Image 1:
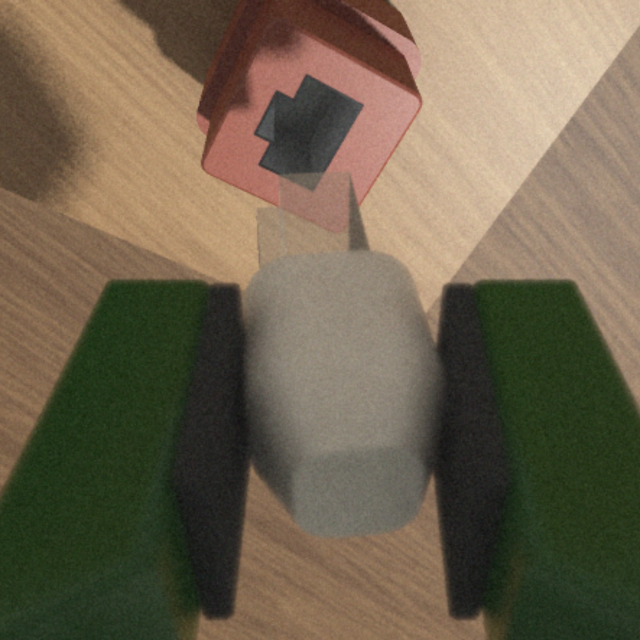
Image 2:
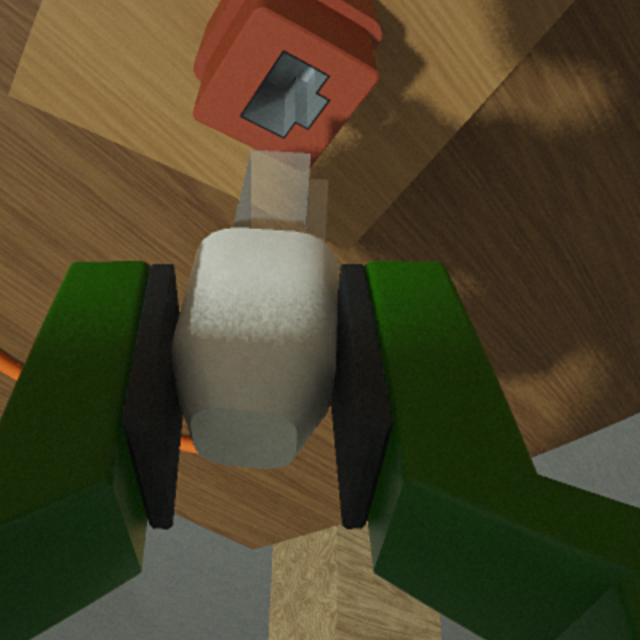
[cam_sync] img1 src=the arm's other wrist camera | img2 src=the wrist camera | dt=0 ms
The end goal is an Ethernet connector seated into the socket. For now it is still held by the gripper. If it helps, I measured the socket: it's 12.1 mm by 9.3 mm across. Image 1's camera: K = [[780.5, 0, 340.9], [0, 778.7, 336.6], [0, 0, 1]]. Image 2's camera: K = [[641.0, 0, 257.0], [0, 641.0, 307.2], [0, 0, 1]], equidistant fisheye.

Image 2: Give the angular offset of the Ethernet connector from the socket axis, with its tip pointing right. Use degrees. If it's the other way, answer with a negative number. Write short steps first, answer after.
Tip at (279, 193)
30 mm back along its center line: (249, 404)
If it were straight, that would be at (268, 413)
The difference has a component of 19.8 px left
At about 12.08 px/mm, that's 19.8 / 12.08 = 1.6 mm
Its rear end leans asin(1.6 / 30) = 3° that way, so its tip points right
Final answer: 3

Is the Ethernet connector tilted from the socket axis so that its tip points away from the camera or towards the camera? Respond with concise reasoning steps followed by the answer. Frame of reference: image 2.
If it were straight, the Ethernet connector would be seen about 37° from end-on
It's seen about 35° from end-on
Its rear end leans 37 - 35 = 2° towards the camera, so its tip points away from the camera
Final answer: Away

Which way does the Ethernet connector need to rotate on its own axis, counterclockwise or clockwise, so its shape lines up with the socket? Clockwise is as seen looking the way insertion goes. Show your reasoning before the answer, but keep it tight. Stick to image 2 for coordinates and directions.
Across its tip, its midline runs from (241, 190) to (317, 195)
Matched to the socket, that would run from (246, 175) to (311, 210)
So it's rolled about 30° counterclockwise
Final answer: Clockwise

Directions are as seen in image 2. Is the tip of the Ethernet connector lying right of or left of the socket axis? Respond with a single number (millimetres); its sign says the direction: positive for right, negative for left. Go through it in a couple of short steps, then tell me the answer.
Tip at (279, 193), socket at (283, 96)
Gap along the axis ≈ 23.4 mm
Pushed straight in, it lands at (284, 97)
Its miss has a component of 0.3 px right
Scale that way ≈ 6.93 px/mm
Offset = 0.3 / 6.93 = 0.0 mm
Final answer: 0.0

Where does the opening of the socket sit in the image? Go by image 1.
(310, 135)

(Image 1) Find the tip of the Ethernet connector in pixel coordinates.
(314, 226)

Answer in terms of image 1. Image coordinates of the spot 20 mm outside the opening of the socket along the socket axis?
(314, 211)

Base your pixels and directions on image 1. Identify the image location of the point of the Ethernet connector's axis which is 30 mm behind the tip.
(351, 453)

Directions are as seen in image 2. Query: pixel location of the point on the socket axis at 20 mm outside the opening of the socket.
(280, 175)

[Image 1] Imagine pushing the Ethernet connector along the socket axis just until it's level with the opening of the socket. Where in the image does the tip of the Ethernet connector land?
(309, 134)
